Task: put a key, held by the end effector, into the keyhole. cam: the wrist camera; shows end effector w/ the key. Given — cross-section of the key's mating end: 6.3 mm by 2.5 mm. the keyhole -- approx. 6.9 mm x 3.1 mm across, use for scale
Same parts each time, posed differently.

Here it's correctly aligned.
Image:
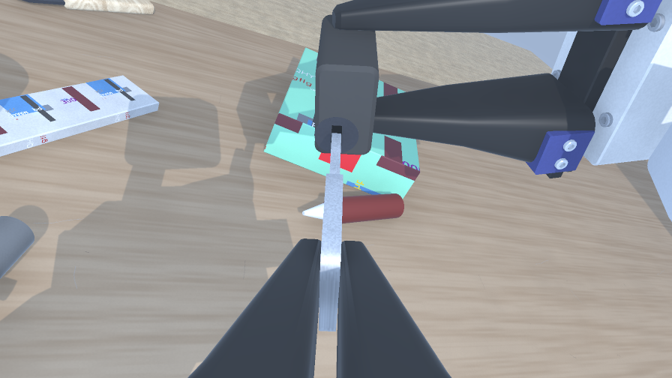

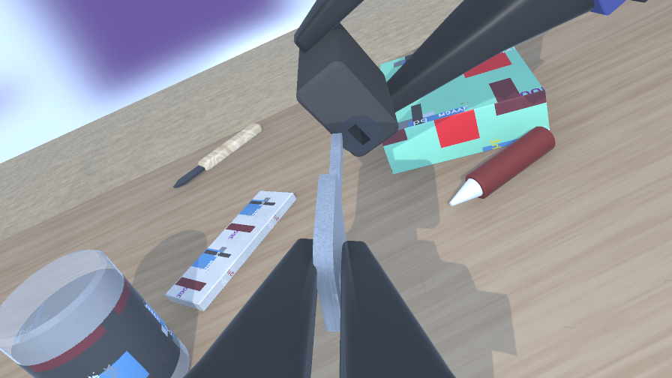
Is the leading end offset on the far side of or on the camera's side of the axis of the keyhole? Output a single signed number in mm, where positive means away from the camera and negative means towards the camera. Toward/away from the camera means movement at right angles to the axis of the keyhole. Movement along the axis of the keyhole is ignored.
-1.1
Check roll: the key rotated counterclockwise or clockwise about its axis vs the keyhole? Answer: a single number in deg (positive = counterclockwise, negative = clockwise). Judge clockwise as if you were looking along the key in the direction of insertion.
-35
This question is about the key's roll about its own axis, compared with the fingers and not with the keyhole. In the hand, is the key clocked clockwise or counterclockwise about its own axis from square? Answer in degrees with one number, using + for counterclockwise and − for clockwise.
+8
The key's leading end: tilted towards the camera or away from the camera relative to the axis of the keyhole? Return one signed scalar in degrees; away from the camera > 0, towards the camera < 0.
-3

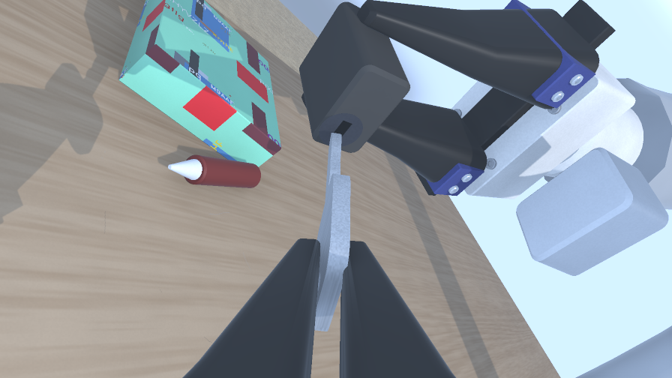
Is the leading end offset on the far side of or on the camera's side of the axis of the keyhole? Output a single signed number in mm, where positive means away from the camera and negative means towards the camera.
+1.0
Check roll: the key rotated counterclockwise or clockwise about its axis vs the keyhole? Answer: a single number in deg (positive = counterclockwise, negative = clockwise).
+22
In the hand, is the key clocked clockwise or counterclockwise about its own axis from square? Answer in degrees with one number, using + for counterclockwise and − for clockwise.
-8
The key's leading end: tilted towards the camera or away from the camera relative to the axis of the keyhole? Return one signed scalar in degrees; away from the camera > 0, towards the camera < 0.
+10

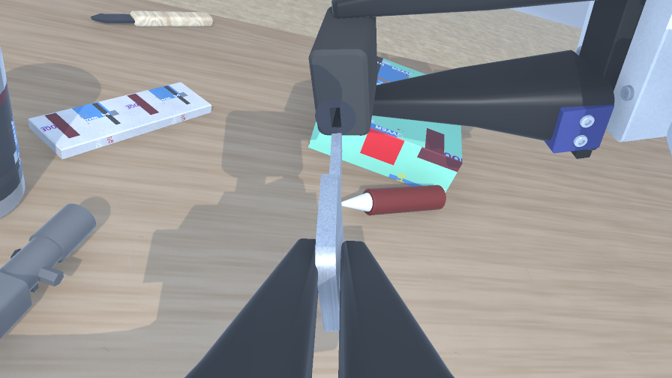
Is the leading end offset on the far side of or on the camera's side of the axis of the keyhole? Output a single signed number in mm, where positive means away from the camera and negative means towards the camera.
-1.4
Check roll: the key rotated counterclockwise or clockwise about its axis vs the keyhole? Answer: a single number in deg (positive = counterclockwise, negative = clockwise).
-1
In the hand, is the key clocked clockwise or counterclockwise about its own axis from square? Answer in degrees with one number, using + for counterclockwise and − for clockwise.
+6

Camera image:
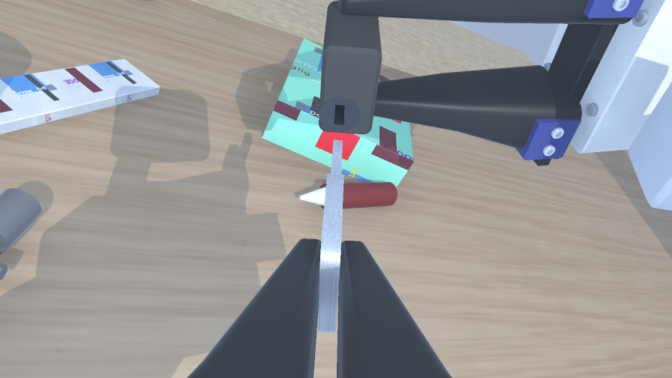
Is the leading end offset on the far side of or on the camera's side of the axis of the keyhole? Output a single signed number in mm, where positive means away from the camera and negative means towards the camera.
+2.2
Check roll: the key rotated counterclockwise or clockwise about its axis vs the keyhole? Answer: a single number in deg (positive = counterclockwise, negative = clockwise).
+2
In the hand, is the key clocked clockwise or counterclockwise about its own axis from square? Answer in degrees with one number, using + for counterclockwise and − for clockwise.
0
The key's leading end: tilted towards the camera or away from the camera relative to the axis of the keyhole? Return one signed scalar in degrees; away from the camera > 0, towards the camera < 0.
+4

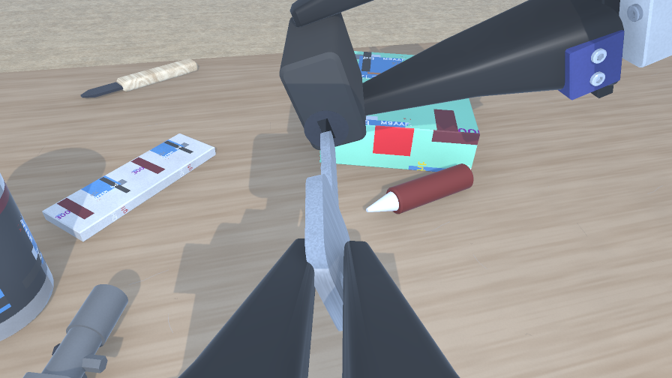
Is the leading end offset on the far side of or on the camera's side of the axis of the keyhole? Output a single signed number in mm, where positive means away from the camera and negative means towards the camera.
+1.4
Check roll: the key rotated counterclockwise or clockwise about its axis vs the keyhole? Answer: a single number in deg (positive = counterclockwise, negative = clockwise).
-4
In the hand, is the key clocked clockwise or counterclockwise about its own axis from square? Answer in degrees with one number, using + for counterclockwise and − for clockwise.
+17
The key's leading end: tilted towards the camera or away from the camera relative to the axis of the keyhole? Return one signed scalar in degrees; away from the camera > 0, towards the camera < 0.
0

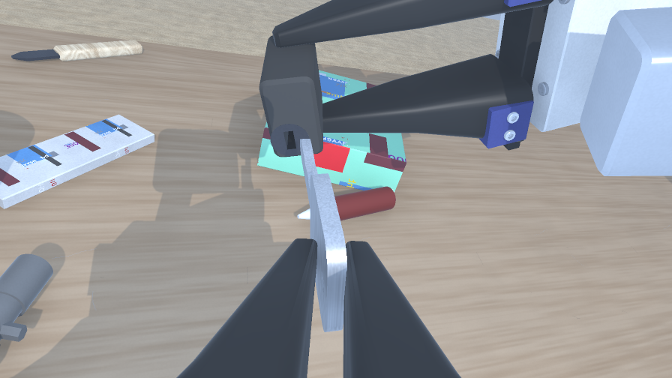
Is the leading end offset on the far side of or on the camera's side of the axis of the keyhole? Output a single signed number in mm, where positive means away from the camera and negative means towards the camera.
-9.8
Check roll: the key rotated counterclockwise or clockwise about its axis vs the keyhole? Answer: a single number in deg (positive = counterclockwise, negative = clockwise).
-8
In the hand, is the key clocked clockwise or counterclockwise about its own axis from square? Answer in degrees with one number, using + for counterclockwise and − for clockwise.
0
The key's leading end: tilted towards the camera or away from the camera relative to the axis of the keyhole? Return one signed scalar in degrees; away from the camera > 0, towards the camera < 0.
+2
